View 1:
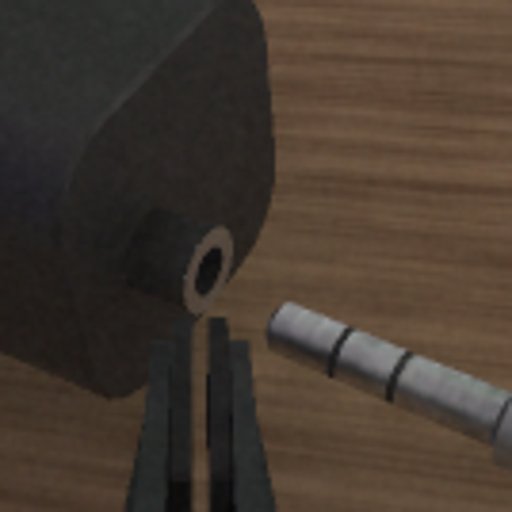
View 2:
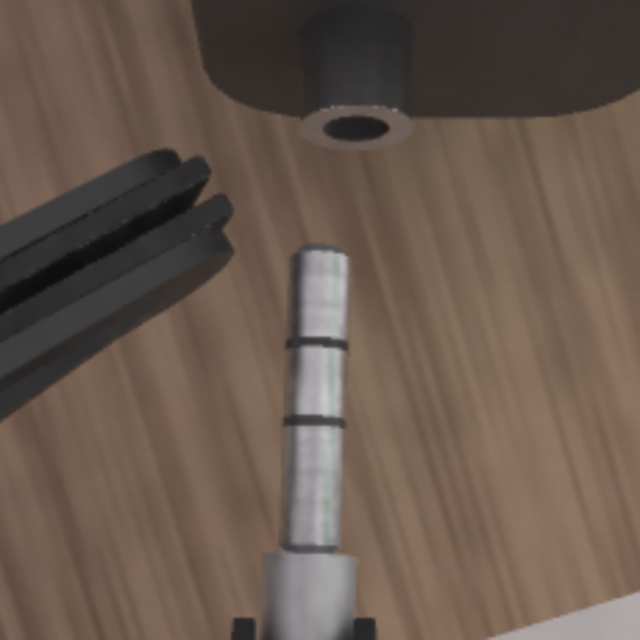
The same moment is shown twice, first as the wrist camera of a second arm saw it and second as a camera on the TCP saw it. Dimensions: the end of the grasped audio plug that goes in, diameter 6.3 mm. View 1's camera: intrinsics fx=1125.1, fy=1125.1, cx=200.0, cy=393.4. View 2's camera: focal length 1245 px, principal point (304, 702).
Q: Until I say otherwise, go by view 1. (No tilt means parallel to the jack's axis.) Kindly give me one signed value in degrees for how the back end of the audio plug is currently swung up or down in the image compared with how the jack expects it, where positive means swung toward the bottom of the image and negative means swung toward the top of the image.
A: +2°

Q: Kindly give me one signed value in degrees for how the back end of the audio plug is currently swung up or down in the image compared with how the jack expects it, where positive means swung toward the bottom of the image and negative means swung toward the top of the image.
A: +2°

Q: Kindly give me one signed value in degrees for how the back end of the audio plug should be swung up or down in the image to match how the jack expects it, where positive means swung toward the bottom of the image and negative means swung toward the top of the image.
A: -2°

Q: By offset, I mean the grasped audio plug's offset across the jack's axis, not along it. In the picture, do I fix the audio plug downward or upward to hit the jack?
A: Fix it upward in the picture.

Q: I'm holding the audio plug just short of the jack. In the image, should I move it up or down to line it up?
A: up

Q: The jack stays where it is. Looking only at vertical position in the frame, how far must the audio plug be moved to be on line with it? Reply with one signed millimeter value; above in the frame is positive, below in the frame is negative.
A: +3.3 mm

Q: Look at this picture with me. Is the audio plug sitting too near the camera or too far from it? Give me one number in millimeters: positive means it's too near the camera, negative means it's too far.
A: +1.3 mm

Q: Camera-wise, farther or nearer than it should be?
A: Nearer

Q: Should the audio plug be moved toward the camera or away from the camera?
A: away from the camera
